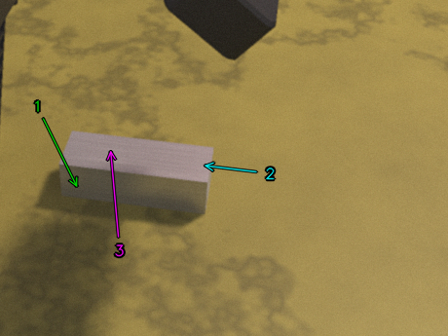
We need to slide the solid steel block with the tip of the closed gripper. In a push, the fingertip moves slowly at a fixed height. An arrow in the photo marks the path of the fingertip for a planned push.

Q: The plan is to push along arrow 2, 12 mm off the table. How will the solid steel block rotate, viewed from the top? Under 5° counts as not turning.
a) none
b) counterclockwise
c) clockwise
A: a
